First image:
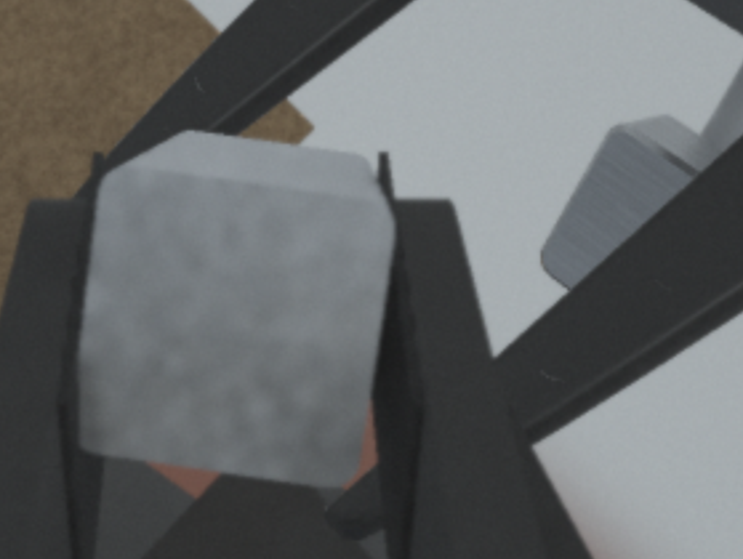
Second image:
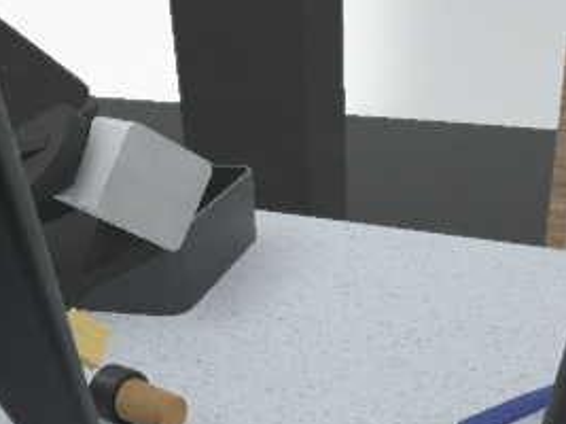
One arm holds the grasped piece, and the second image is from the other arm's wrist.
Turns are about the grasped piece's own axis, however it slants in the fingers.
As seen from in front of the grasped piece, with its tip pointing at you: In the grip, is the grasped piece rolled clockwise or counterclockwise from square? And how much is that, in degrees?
8° counterclockwise

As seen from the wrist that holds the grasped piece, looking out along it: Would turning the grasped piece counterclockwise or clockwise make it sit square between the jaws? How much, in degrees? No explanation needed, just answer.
8° counterclockwise

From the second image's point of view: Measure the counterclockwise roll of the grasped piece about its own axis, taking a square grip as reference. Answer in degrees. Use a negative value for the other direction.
8
